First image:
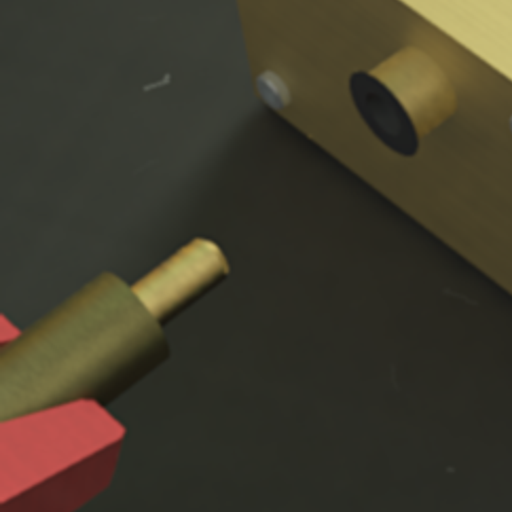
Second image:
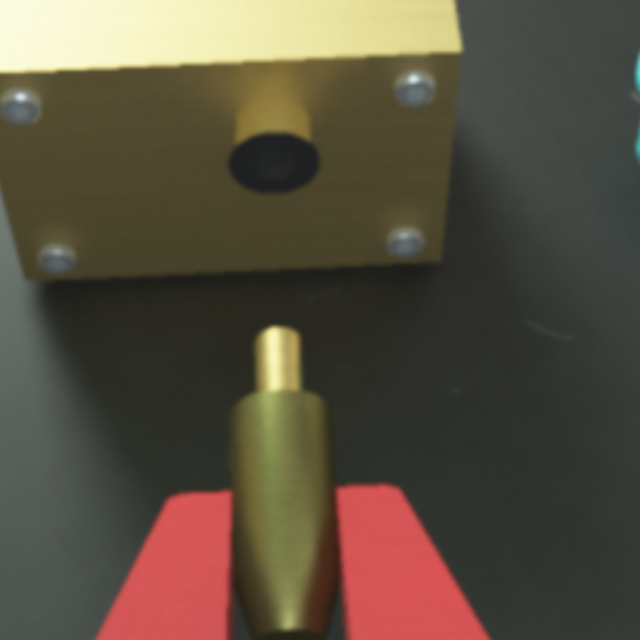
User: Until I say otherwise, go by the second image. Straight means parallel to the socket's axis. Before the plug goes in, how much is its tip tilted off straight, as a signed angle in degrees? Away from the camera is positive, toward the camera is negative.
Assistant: -2°
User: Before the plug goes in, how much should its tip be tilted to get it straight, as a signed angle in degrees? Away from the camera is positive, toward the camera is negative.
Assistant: +2°
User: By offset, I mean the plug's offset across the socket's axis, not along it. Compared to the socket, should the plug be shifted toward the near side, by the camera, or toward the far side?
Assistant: Toward the near side, 3.4 mm.
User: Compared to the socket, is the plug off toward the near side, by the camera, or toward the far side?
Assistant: Toward the far side, 3.4 mm.
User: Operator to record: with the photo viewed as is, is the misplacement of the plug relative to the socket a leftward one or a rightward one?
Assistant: Leftward
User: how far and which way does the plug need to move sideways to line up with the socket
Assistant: 0.6 mm right
